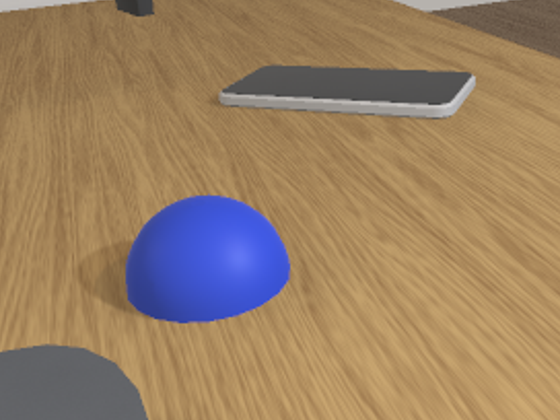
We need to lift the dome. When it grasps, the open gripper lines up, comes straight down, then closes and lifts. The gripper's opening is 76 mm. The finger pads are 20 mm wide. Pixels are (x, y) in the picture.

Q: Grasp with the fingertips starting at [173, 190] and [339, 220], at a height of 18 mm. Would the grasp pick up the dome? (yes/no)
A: no
